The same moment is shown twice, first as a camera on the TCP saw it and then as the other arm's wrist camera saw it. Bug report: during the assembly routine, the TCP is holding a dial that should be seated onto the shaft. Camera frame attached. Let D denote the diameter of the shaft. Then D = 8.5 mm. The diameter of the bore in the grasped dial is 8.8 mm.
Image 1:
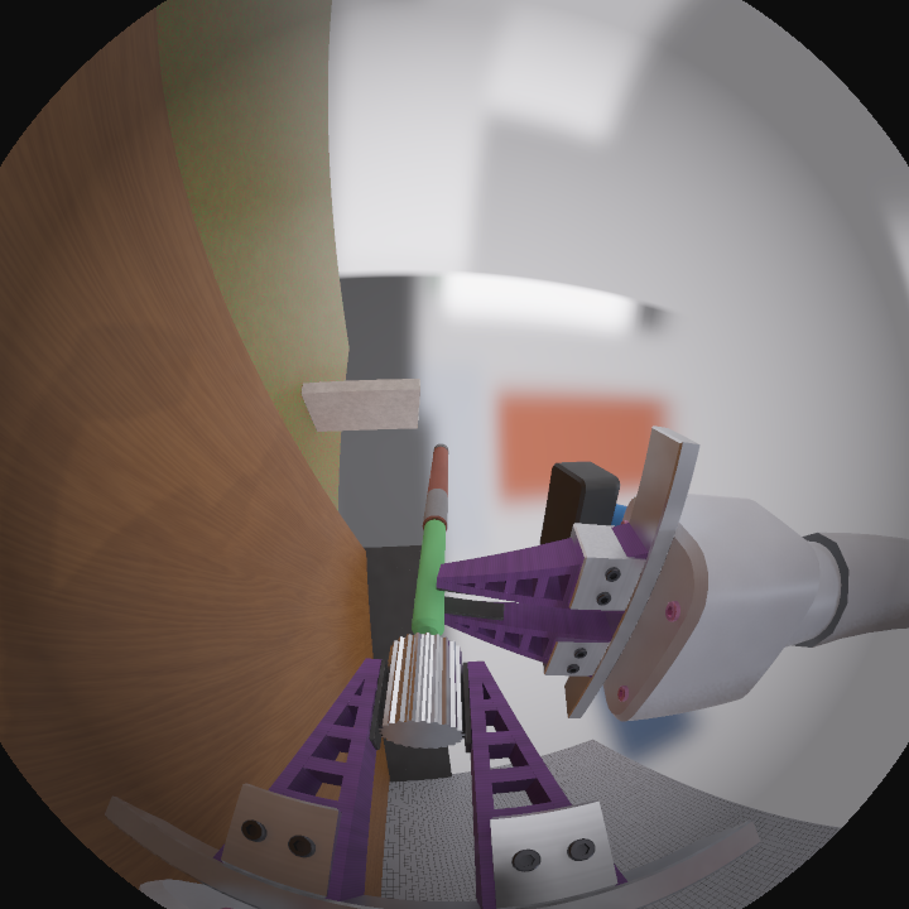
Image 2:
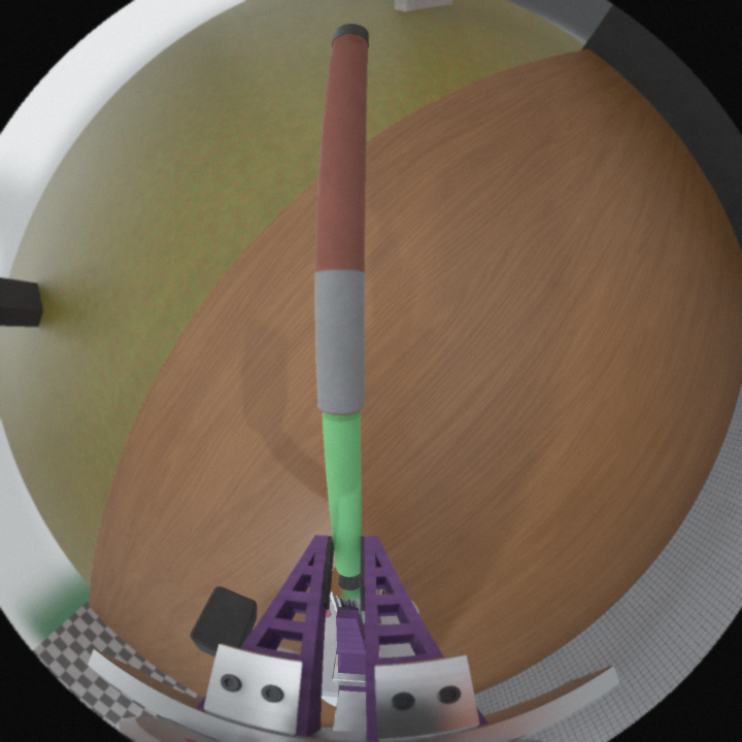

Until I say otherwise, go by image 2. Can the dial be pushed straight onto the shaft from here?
No. Swing the dial's rear end 4 deg left, pivoting on its leading end. Then guide it straight on.
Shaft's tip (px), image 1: (427, 633)
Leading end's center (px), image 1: (425, 653)
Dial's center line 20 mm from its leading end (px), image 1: (422, 727)
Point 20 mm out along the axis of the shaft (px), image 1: (423, 697)
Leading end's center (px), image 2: (350, 580)
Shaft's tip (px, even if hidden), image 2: (349, 569)
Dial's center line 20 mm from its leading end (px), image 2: (356, 606)
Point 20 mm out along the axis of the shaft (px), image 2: (352, 598)
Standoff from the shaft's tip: 7.1 mm
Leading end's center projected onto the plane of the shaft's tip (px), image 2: (349, 569)
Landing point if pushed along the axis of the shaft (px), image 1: (427, 633)
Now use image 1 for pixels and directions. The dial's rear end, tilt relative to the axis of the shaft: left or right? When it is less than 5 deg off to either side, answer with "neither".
neither
